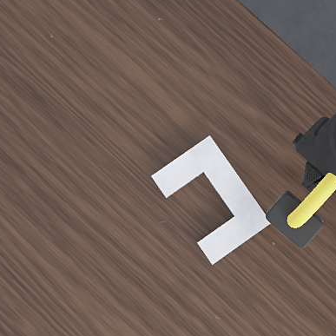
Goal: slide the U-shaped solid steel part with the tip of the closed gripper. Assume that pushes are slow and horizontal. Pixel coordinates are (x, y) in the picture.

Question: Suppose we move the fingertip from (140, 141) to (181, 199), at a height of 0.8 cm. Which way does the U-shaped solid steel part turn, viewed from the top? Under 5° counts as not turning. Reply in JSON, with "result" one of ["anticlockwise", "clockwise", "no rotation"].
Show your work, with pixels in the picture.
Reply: In the picture, it goes mostly down.
The center of mass is at (216, 196).
The push's line passes left of the center of mass.
Pushing down, left of the center of mass, turns it counterclockwise.
Answer: {"result": "anticlockwise"}
